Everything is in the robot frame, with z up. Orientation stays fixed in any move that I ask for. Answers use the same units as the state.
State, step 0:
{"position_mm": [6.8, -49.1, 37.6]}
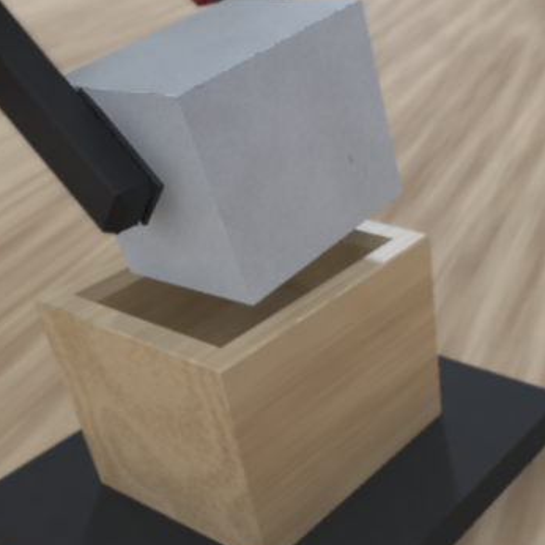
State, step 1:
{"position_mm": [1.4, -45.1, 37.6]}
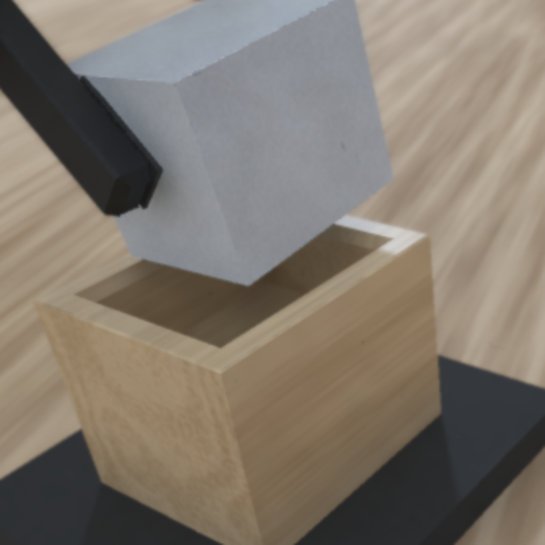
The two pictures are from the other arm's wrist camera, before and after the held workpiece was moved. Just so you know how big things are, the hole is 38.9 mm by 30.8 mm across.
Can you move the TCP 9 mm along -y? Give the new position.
[1.4, -54.1, 37.6]

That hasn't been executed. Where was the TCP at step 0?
[6.8, -49.1, 37.6]
